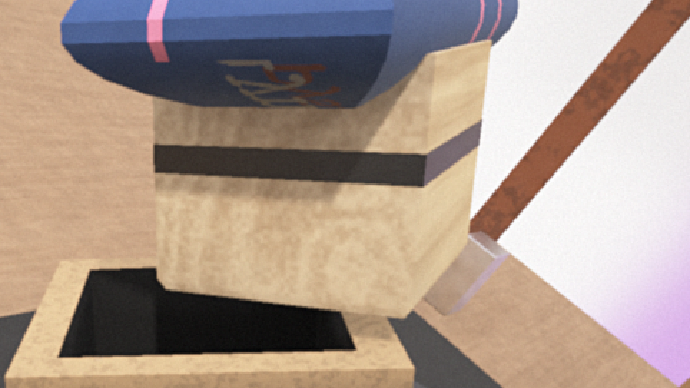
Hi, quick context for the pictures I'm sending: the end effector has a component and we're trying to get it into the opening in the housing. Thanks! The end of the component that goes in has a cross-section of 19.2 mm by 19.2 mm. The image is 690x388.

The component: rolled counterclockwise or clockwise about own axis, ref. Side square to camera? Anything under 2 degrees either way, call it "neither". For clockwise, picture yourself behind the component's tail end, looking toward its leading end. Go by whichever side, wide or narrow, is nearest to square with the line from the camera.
clockwise
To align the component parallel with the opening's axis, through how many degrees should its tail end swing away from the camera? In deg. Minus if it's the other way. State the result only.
-2
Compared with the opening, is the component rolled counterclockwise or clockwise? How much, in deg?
clockwise, 26 degrees
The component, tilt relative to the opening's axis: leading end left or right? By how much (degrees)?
left, 1 degree
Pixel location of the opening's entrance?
(203, 303)
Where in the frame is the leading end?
(318, 271)
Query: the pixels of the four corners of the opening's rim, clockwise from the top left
(89, 269), (319, 261), (357, 351), (56, 358)
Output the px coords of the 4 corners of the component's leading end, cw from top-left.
(165, 288), (256, 237), (458, 255), (404, 318)
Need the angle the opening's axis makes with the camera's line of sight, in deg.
70 degrees
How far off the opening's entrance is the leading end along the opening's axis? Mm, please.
2.6 mm
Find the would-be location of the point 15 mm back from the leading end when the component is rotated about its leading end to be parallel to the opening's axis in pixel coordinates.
(326, 74)
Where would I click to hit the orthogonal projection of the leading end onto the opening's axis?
(203, 274)
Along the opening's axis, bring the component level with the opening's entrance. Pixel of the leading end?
(316, 301)
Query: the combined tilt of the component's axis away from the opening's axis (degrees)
2 degrees
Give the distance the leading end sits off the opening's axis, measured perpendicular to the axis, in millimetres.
9.3 mm
